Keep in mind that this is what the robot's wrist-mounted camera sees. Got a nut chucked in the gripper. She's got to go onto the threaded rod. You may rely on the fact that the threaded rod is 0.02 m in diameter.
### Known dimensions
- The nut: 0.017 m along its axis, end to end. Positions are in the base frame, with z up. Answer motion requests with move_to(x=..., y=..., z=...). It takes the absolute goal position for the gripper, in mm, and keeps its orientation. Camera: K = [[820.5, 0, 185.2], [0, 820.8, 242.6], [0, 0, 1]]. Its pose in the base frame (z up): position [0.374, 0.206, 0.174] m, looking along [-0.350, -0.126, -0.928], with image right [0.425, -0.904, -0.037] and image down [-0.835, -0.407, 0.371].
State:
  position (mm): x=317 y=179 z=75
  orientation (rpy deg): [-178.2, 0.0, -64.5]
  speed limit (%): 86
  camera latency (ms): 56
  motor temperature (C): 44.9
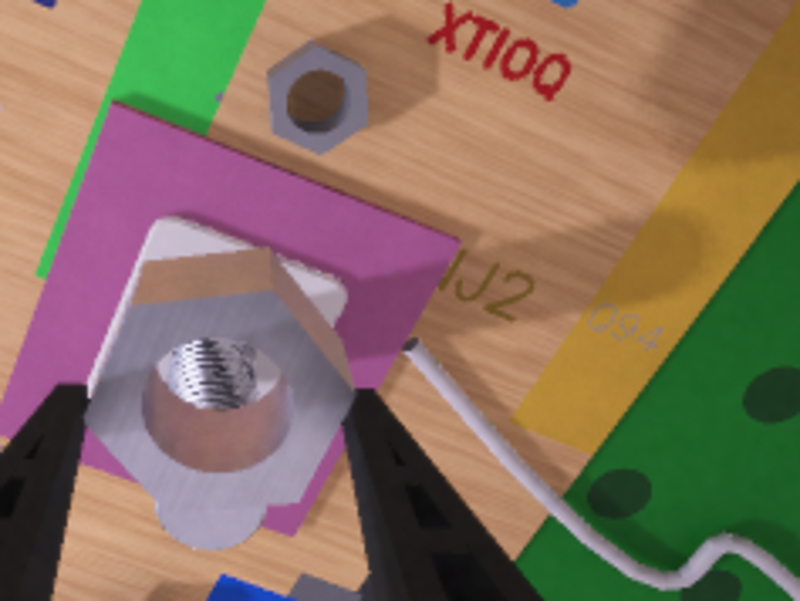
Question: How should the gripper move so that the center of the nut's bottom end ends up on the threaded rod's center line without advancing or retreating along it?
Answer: move_to(x=287, y=166, z=75)
